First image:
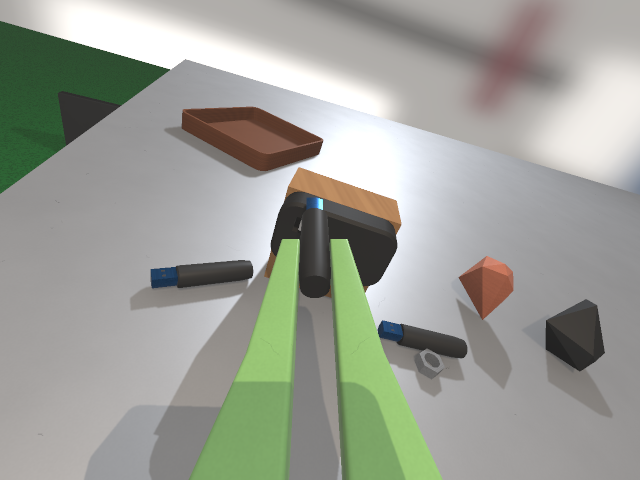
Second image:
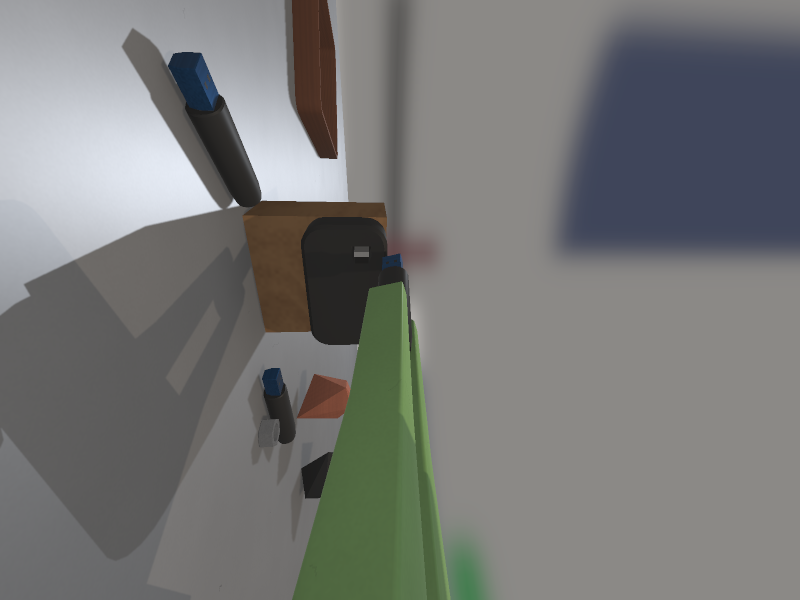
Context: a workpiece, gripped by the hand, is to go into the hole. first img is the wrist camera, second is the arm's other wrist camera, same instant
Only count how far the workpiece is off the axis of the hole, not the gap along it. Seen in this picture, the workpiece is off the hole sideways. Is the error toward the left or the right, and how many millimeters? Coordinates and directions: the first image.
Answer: Toward the right, 2.7 mm
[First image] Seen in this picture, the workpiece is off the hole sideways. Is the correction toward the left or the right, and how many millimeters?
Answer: Toward the left, 2.7 mm
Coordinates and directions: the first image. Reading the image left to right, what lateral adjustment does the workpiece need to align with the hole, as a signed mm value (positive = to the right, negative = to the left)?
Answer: -2.7 mm
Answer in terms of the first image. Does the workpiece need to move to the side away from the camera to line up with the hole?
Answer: Yes
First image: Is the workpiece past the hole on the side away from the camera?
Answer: No
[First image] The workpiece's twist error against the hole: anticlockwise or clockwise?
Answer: The twist error is anticlockwise.
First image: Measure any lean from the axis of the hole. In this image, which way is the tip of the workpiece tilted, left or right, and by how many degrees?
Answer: Left, 9 degrees
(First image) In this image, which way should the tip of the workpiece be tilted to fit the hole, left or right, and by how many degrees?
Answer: Right, 9 degrees
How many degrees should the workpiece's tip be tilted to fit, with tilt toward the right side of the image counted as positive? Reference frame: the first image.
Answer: 9°
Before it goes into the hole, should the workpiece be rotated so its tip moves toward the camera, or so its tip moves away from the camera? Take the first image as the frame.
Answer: It should be rotated so its tip moves away from the camera.
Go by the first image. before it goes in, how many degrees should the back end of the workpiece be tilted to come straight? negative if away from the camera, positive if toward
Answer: +3°
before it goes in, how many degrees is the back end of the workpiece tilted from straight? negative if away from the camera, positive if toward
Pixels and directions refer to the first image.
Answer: -3°
